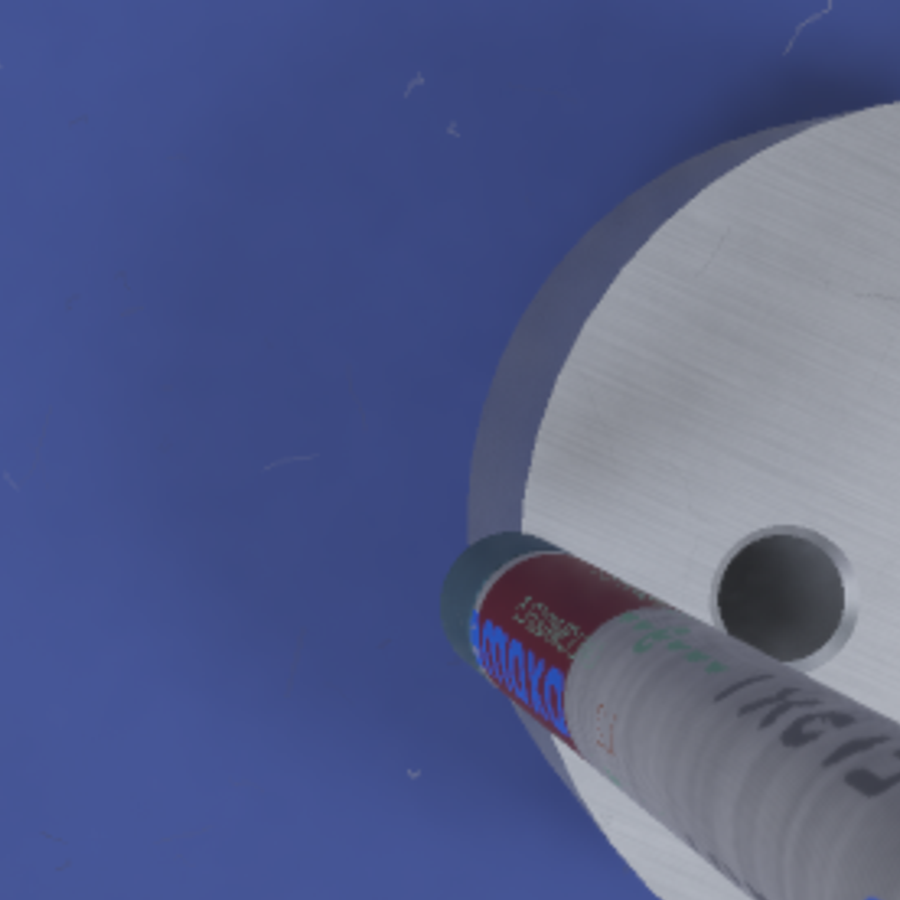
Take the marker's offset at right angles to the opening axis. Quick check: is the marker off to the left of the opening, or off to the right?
It's off to the left.
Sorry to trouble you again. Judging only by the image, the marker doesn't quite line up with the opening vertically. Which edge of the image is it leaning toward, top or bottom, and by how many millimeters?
Top, 6.1 mm
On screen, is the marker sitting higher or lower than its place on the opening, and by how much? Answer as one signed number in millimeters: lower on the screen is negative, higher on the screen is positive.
+6.1 mm
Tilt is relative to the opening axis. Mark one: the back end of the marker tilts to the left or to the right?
right
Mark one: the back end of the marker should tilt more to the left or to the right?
left
